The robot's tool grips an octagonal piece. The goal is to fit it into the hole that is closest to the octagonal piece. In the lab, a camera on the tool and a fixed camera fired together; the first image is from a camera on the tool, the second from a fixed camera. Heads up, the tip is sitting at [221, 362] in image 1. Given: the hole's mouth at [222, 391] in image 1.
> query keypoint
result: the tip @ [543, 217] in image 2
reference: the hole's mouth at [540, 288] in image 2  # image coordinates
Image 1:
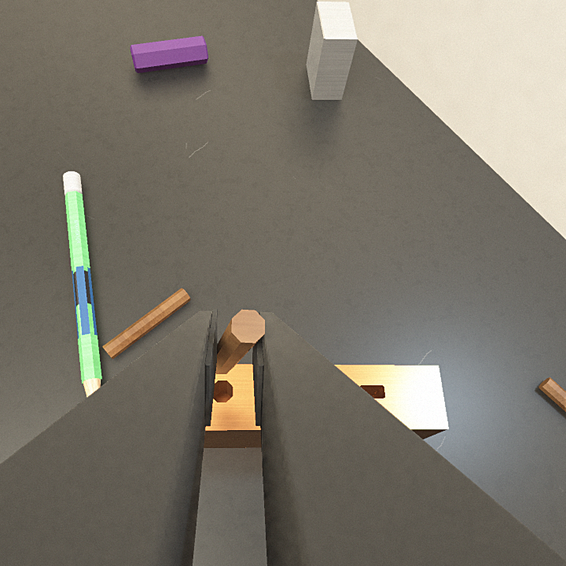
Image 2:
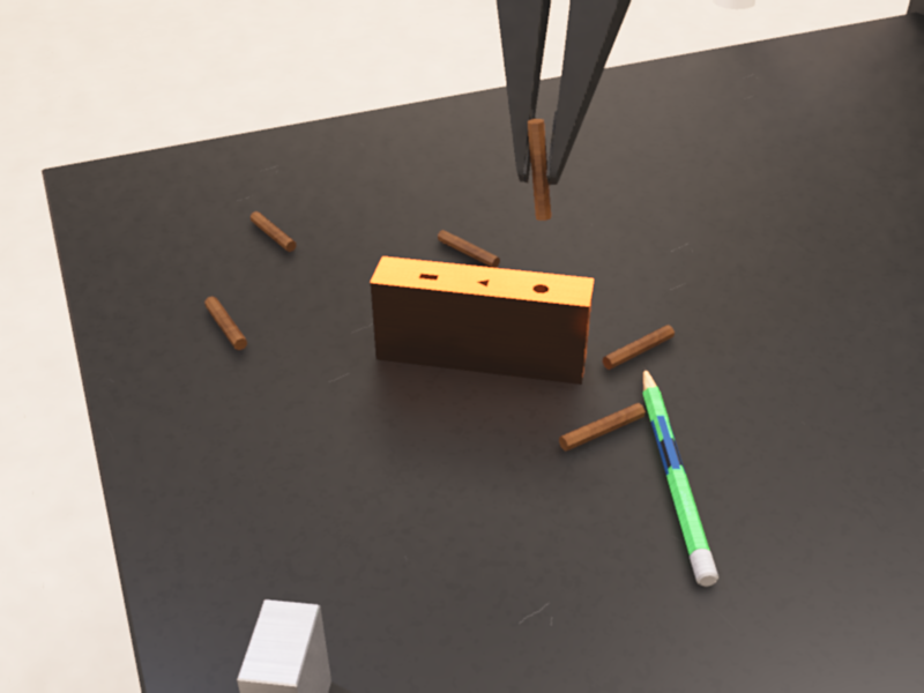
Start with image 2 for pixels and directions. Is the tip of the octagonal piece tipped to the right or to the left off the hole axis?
right

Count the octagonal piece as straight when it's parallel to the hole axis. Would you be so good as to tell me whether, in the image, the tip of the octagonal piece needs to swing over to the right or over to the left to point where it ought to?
It needs to swing 7° over to the left.

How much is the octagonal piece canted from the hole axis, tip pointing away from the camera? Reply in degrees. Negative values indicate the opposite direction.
-8

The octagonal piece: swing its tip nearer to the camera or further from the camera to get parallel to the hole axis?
further

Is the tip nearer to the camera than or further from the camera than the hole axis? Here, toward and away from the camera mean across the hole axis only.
further
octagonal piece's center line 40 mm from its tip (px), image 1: [243, 332]
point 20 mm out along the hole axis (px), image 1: [221, 377]
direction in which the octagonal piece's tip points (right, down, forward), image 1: [-0.24, 0.31, 0.92]
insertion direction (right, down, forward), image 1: [-0.09, 0.43, 0.90]
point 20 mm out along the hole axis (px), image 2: [542, 254]
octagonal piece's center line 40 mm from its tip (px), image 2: [536, 133]
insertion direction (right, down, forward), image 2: [0.00, 0.79, 0.61]
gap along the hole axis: 39.3 mm
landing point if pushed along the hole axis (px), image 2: [539, 288]
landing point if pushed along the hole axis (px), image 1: [223, 393]
